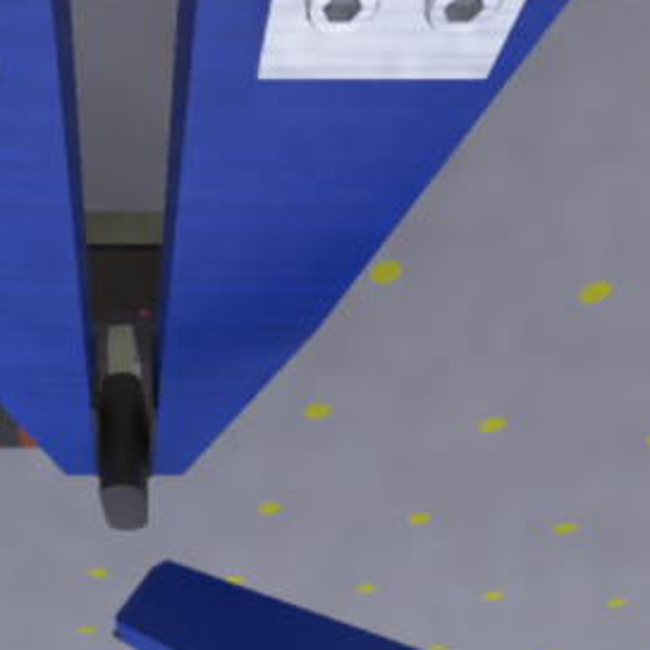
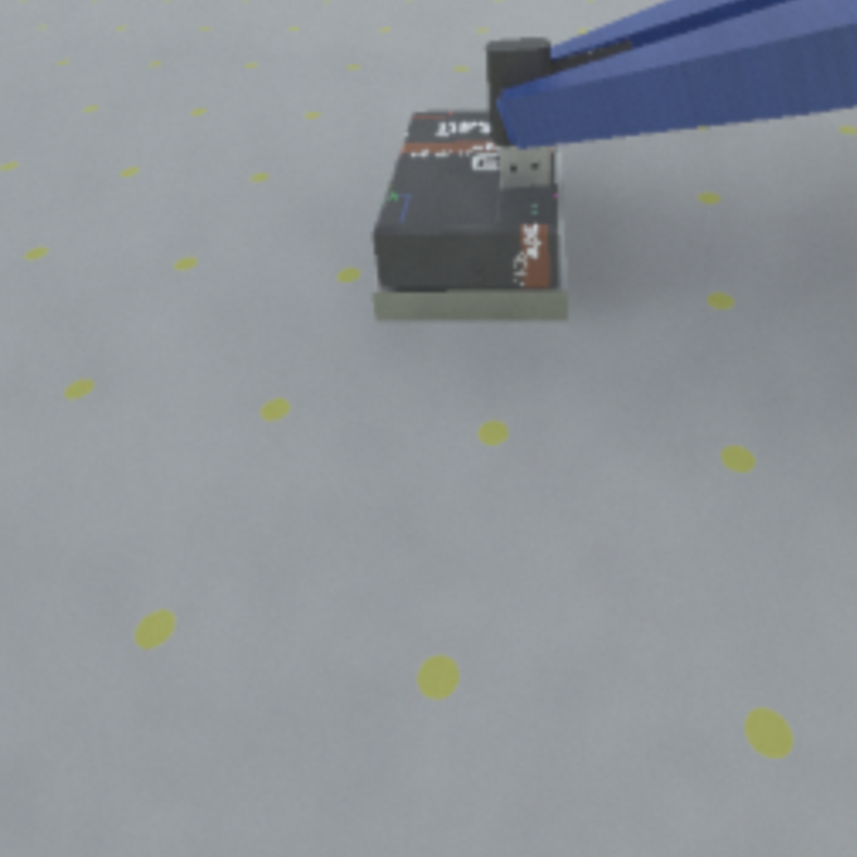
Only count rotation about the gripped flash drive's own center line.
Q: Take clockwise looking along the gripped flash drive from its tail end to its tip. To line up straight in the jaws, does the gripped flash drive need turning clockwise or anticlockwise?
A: Clockwise
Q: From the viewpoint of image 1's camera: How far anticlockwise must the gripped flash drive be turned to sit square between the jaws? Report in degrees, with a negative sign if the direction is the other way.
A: -8
